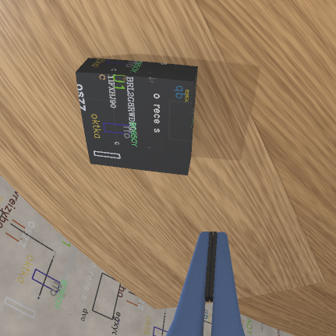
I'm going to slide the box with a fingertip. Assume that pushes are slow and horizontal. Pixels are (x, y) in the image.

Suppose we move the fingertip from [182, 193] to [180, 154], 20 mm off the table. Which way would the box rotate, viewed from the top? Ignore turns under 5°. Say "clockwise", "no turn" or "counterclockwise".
counterclockwise

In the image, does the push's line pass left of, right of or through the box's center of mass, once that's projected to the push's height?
Right of it

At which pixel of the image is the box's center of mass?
[138, 118]

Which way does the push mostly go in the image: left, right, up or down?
up
